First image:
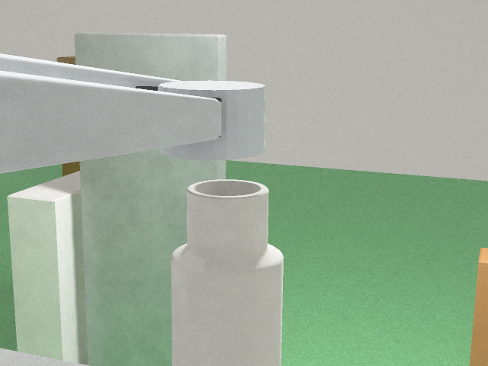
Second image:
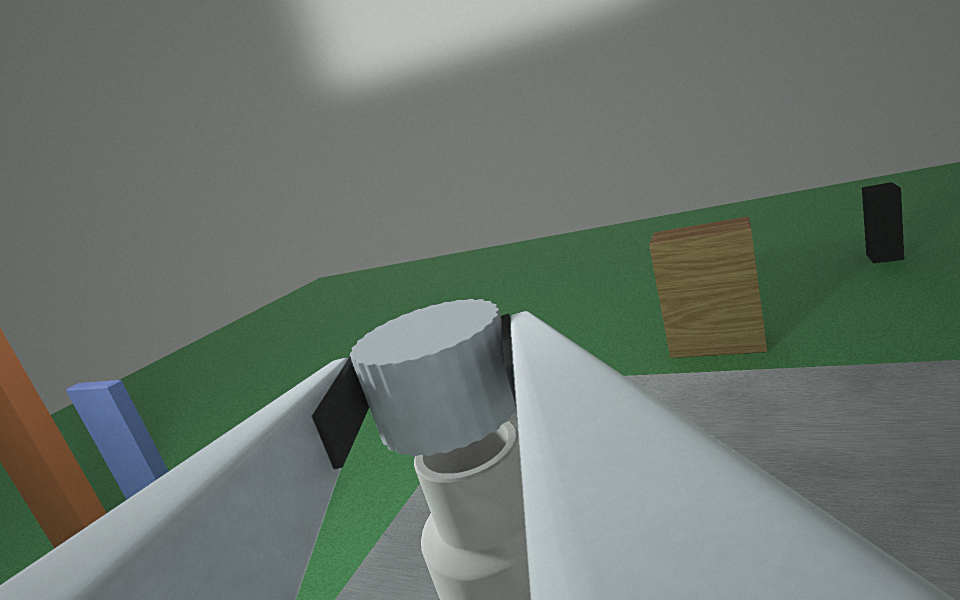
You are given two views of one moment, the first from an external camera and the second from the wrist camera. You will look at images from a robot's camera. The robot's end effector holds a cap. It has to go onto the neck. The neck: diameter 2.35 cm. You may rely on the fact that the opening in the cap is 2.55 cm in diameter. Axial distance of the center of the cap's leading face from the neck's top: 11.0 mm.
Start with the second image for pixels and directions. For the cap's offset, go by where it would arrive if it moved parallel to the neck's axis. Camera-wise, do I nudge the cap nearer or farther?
farther

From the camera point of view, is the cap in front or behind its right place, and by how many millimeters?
In front, 4.4 mm
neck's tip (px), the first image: (227, 187)
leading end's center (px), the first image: (212, 150)
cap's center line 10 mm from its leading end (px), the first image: (212, 115)
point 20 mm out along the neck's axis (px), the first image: (227, 118)
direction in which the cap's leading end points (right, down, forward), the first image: [-0.01, 0.98, 0.22]
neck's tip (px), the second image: (465, 444)
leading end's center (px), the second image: (451, 410)
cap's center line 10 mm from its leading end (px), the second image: (437, 366)
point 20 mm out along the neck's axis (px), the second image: (438, 362)
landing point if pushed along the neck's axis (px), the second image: (466, 456)
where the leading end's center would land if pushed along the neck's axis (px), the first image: (212, 188)
